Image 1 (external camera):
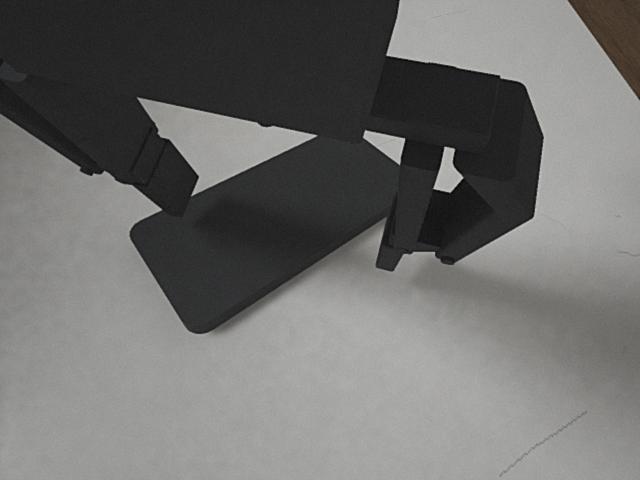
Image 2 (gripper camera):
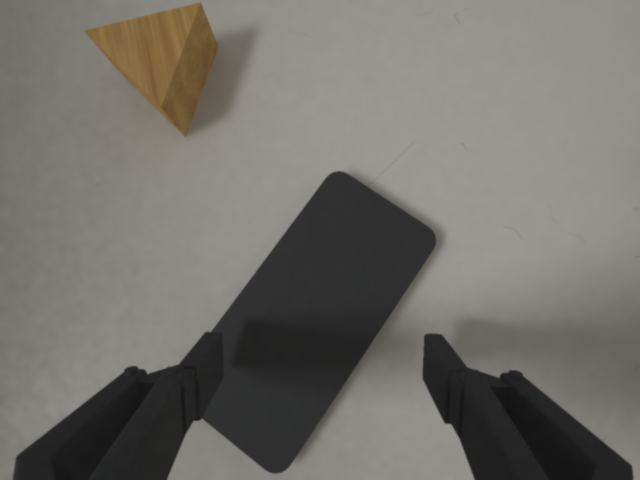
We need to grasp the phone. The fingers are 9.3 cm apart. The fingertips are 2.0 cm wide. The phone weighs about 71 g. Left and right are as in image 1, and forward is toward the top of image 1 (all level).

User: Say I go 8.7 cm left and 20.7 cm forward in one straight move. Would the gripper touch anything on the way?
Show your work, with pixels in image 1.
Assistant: Path of the gripper's tip: (282, 219) to (189, 18)
Height above the table: 2.3 cm to 2.3 cm
After 19.2 cm, a finger hits the triangular block at (260, 35).
Answer: Yes.
